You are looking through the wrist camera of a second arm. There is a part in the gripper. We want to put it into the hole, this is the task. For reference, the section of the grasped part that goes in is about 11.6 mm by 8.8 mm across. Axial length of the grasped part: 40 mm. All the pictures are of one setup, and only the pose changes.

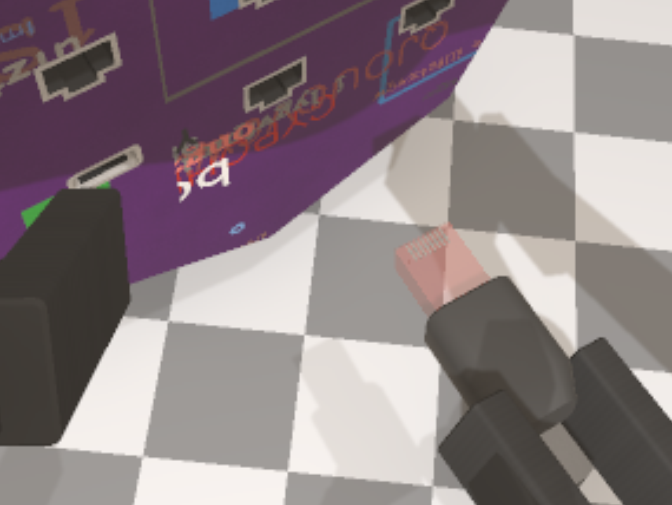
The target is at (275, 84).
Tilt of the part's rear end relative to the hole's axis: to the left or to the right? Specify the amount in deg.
1.9 degrees left
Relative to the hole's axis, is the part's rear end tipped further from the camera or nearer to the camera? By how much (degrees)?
5.7 degrees nearer
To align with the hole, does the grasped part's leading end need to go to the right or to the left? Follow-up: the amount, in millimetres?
4.0 mm left
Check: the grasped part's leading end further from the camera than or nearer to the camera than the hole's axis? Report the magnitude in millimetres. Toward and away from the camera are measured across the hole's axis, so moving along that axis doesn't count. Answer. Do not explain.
4.4 mm further
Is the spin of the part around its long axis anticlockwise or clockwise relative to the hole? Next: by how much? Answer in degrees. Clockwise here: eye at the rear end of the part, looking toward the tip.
1.6 degrees anticlockwise
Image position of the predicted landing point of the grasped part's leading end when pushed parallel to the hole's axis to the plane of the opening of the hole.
(298, 81)

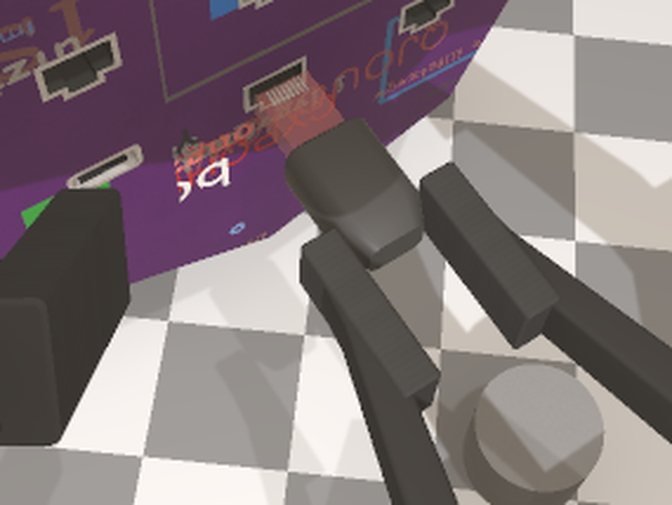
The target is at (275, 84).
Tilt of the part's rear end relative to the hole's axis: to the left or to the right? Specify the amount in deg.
0.0 degrees
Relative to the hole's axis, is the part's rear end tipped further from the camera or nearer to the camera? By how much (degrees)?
0.0 degrees
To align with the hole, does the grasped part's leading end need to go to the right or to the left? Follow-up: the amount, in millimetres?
0.0 mm
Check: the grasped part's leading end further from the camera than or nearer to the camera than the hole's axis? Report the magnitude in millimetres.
0.0 mm
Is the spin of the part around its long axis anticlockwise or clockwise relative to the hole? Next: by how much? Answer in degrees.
0.0 degrees
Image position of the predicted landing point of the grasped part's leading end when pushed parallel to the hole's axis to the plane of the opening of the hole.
(275, 84)

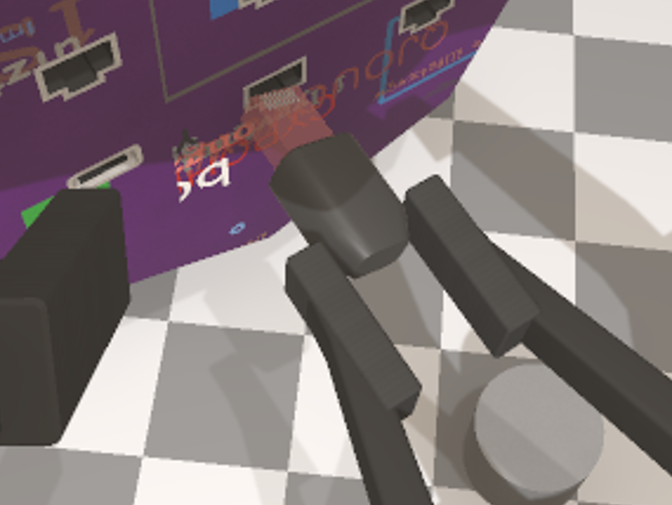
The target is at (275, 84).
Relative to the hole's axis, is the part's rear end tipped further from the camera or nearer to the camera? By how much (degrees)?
2.2 degrees further
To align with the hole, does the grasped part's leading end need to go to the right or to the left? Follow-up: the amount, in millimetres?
3.0 mm right
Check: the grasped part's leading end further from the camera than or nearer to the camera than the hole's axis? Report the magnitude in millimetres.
3.1 mm further
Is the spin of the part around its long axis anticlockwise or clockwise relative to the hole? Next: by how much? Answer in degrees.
21.1 degrees clockwise
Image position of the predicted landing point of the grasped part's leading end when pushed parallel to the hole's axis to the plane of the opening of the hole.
(267, 99)

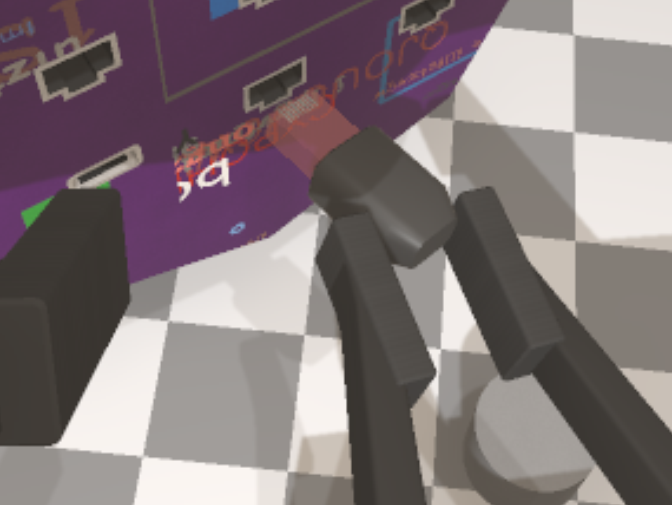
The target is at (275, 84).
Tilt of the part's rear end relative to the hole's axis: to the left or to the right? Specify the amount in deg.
10.6 degrees right
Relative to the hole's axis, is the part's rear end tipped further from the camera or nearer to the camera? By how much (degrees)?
3.2 degrees further
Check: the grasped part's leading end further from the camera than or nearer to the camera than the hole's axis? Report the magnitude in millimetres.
4.0 mm further
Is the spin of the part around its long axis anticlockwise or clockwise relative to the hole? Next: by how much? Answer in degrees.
12.0 degrees clockwise
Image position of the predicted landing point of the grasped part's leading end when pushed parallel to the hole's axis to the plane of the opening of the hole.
(276, 96)

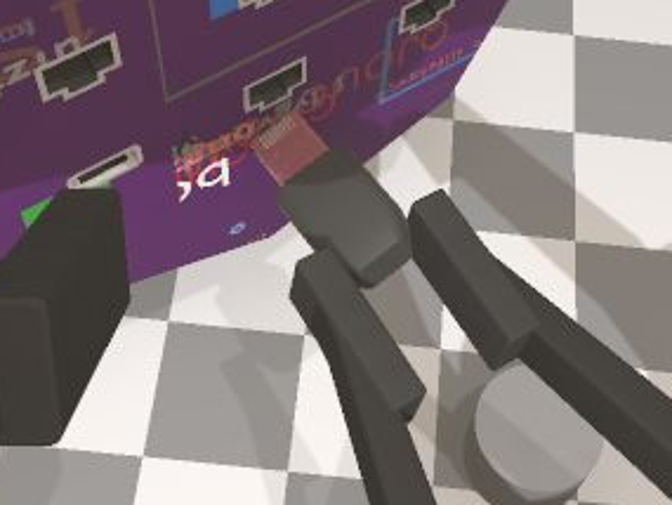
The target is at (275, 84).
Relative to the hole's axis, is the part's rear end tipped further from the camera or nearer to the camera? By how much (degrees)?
9.8 degrees nearer
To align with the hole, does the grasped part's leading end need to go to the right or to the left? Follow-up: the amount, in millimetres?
5.6 mm right
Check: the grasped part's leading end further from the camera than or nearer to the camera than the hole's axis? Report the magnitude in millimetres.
15.6 mm further
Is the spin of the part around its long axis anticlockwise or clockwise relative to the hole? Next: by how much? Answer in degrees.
14.4 degrees anticlockwise
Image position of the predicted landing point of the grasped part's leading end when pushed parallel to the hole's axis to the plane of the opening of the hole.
(274, 130)

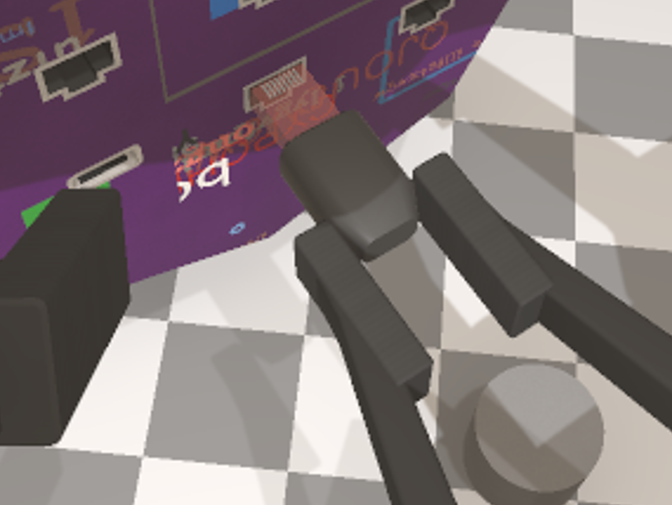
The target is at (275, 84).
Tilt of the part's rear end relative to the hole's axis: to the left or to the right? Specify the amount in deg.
0.0 degrees
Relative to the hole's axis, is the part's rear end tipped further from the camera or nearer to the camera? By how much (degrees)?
0.1 degrees nearer
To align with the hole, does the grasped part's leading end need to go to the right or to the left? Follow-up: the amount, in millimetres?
0.1 mm left
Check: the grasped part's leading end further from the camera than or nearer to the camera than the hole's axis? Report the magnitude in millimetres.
0.0 mm
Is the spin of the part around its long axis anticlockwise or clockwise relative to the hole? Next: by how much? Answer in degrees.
0.0 degrees
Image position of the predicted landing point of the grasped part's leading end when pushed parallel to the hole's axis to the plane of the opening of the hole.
(275, 84)

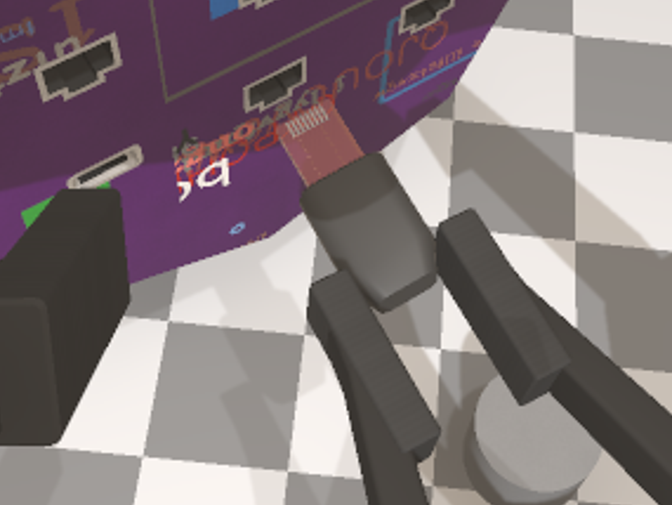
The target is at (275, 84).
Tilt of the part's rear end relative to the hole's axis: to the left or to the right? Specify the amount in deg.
5.0 degrees left
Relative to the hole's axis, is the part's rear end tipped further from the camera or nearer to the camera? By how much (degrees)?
0.3 degrees further
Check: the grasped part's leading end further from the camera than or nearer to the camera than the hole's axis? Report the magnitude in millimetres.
1.4 mm nearer
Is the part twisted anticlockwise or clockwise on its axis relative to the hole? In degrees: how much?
11.5 degrees anticlockwise
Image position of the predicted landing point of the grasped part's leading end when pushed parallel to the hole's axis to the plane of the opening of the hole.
(275, 80)

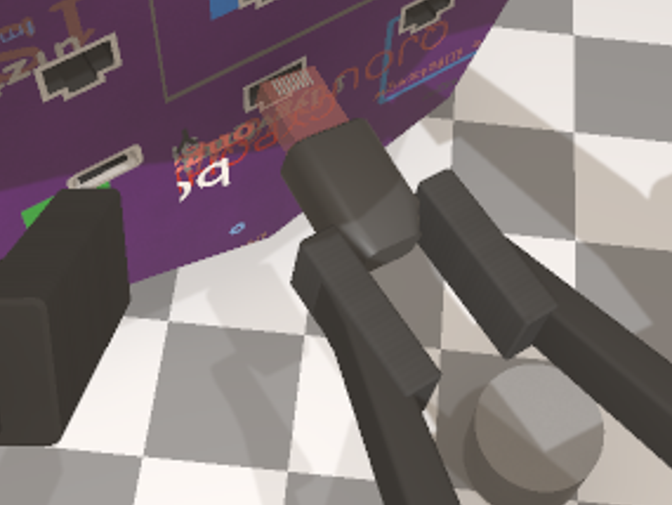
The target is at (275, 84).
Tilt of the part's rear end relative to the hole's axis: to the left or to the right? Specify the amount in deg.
4.3 degrees left
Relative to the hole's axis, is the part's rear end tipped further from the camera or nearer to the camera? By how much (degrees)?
2.8 degrees further
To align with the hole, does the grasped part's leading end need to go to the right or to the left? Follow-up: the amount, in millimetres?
1.4 mm left
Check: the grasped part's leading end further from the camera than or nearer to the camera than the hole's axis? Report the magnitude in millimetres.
4.0 mm nearer
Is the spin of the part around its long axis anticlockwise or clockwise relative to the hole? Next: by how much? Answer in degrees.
9.4 degrees clockwise
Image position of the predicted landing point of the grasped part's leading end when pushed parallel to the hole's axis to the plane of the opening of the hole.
(275, 72)
